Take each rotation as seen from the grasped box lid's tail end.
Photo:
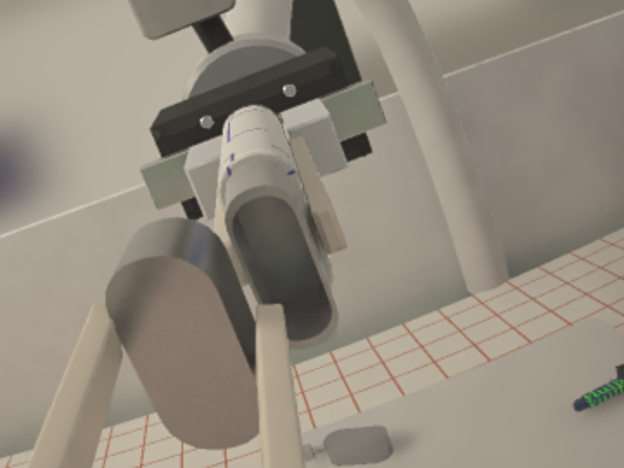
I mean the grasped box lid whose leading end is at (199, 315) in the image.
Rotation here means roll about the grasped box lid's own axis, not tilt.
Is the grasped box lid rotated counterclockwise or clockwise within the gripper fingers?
Counterclockwise
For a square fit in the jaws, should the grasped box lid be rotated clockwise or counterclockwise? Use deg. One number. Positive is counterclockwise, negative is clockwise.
-19
